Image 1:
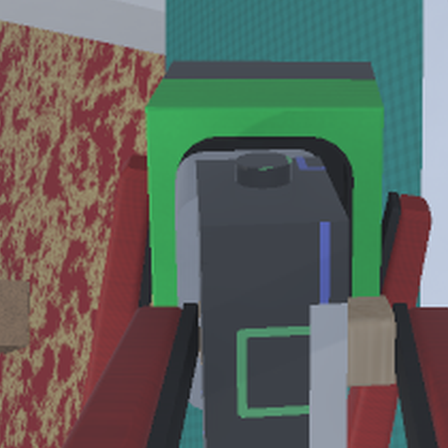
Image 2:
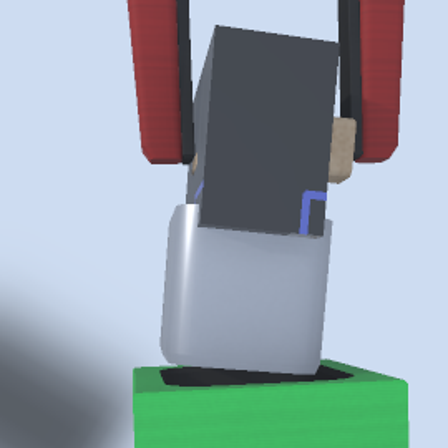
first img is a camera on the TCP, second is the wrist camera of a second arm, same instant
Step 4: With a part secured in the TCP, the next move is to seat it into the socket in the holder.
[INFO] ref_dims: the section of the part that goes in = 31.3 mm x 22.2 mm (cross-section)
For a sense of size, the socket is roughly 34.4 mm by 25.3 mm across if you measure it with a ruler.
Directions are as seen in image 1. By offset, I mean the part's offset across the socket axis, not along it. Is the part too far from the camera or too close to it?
Too close to the camera, by 1 mm.

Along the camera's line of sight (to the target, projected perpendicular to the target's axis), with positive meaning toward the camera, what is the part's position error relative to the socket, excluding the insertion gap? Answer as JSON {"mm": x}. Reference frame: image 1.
{"mm": 1}

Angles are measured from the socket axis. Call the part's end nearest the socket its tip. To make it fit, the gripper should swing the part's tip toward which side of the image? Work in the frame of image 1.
Right

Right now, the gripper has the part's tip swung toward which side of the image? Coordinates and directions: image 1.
Left

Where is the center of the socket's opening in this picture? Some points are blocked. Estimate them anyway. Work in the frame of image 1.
[265, 248]

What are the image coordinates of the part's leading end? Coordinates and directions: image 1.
[250, 245]

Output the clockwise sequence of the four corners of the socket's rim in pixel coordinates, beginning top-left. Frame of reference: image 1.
[181, 141], [348, 142], [345, 348], [187, 347]

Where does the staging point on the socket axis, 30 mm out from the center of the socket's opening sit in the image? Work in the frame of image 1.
[257, 334]

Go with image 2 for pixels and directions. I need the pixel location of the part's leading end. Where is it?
[233, 363]

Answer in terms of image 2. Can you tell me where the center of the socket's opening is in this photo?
[249, 372]

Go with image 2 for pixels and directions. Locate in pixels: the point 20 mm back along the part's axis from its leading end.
[243, 234]

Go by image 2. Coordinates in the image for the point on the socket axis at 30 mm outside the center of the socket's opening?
[242, 176]

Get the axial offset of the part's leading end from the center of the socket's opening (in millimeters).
1

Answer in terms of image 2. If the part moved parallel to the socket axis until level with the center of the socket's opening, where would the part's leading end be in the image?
[233, 372]

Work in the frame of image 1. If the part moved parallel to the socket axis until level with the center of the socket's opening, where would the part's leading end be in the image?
[250, 241]
